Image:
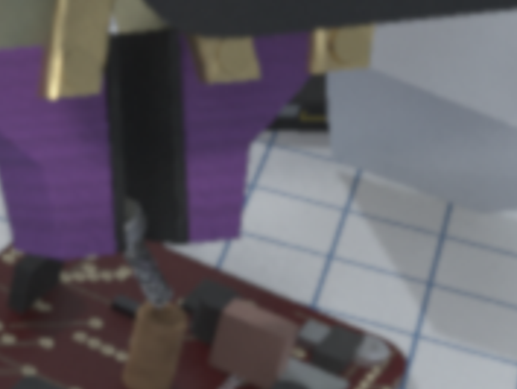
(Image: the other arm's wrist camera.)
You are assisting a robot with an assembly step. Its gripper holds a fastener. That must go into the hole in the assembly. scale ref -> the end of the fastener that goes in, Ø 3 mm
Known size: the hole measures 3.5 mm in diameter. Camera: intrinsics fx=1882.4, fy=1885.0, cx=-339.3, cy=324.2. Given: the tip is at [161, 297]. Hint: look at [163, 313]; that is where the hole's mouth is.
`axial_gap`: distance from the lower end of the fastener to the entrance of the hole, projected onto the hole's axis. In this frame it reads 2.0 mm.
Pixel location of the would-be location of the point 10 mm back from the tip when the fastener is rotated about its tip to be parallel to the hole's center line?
[177, 231]
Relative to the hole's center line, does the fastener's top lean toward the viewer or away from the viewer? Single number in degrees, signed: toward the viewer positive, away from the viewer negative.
22
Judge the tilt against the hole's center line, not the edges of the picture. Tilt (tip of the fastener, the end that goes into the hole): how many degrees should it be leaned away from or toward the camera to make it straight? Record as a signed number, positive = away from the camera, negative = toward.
-22°
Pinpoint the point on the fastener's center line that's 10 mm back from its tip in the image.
[135, 249]
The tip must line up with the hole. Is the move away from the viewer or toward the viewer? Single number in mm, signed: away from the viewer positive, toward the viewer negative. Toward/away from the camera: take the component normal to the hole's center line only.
-0.5
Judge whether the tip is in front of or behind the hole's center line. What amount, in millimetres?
Behind, 0.5 mm
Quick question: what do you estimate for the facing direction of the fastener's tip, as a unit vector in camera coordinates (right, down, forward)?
[0.49, 0.58, 0.65]
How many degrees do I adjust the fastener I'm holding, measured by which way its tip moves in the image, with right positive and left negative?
-26°
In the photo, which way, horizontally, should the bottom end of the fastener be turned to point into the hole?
Left
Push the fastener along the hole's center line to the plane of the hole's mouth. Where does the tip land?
[158, 310]
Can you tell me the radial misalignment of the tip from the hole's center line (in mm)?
0.9 mm
